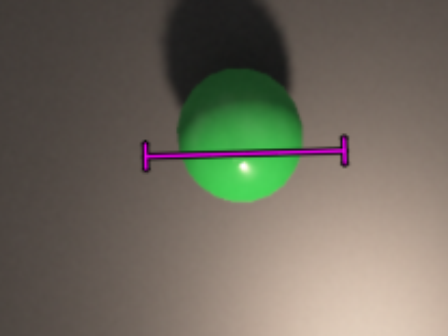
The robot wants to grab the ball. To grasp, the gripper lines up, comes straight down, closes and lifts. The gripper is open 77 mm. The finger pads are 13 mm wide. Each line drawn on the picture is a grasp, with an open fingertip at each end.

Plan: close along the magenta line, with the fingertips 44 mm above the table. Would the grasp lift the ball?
No
